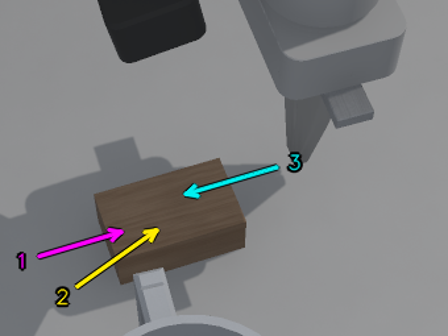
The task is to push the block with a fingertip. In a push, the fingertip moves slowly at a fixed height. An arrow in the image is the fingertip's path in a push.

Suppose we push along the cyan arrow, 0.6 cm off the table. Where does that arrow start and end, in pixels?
From (276, 167) to (186, 194)

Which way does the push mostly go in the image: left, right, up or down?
left

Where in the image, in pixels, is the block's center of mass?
(170, 221)

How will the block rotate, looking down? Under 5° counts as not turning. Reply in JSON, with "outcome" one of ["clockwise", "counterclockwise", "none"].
{"outcome": "counterclockwise"}
